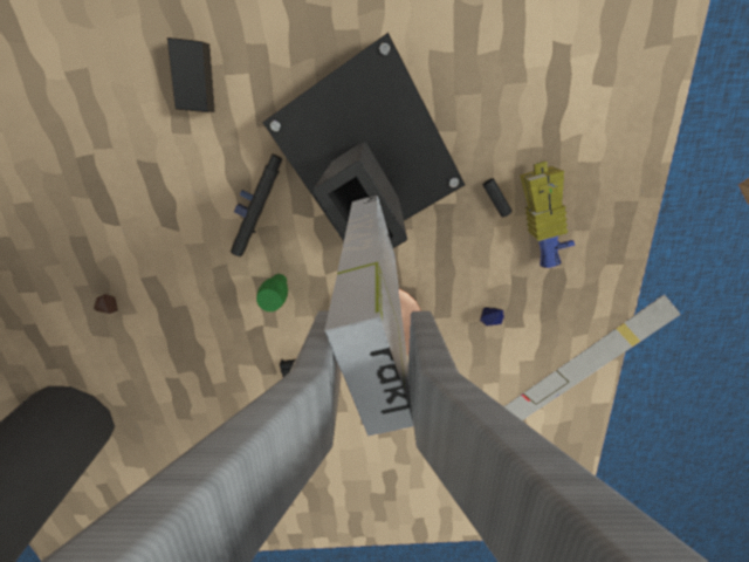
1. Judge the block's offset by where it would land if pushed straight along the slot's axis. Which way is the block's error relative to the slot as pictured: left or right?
Right

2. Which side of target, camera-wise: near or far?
Far.

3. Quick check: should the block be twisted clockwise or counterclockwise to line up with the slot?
counterclockwise

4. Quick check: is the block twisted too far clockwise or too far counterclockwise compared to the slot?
clockwise

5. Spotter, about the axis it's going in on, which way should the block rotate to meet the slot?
Counterclockwise

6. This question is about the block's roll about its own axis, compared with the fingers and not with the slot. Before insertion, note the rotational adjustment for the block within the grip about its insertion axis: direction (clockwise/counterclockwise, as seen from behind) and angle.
Clockwise, 16°

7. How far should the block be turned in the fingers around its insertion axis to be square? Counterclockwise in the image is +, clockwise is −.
-16°

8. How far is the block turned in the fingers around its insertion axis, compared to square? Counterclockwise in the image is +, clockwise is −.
16°
